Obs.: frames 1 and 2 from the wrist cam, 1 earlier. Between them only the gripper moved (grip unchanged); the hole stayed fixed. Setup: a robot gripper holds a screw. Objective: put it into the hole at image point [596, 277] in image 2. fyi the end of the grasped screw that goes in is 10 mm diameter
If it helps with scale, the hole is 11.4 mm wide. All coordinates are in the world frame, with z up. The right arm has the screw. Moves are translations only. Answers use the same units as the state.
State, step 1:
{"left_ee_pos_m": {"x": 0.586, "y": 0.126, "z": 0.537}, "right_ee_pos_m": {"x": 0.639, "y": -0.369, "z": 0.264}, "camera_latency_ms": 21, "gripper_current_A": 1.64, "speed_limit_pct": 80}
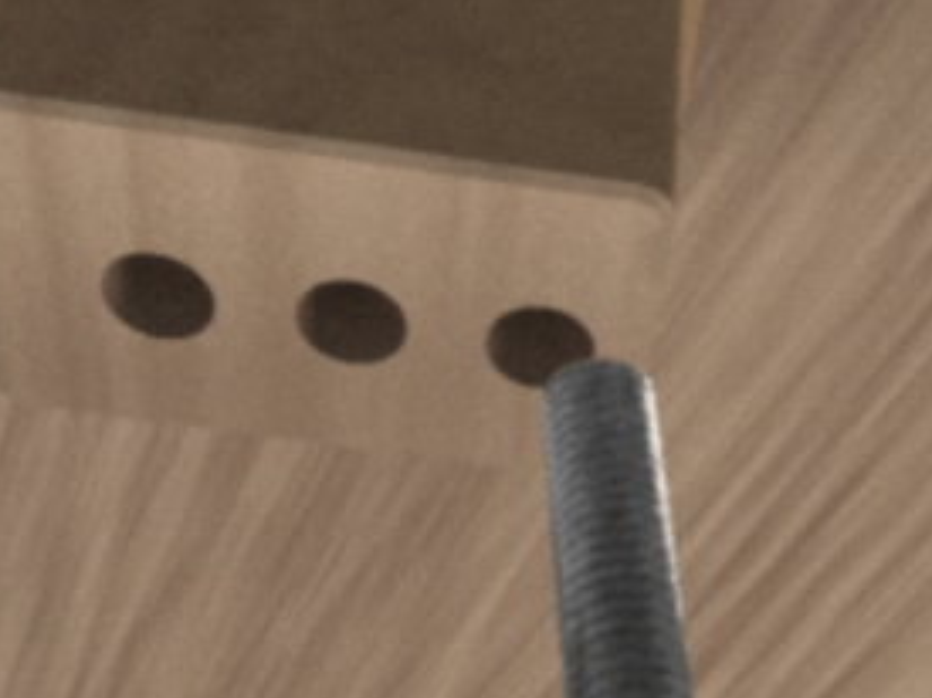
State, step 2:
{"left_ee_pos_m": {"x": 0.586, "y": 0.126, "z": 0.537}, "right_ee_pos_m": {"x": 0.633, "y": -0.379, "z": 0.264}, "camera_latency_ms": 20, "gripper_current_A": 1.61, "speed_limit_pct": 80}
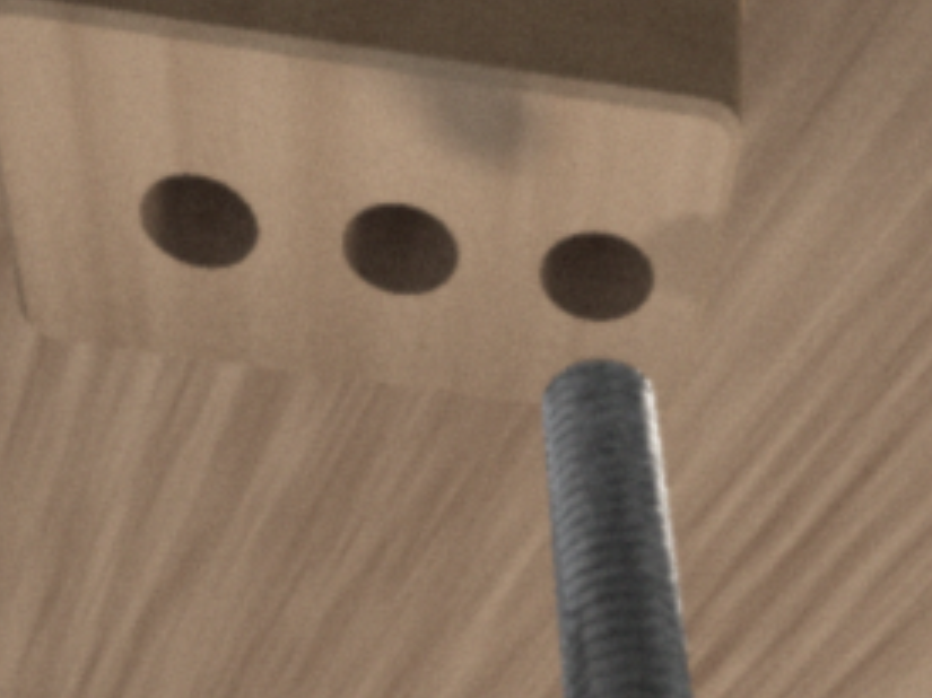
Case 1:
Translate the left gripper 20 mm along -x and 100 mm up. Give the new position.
{"x": 0.566, "y": 0.126, "z": 0.637}

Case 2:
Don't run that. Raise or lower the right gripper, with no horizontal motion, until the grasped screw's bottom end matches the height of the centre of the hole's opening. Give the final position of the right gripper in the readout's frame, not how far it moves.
{"x": 0.633, "y": -0.379, "z": 0.242}
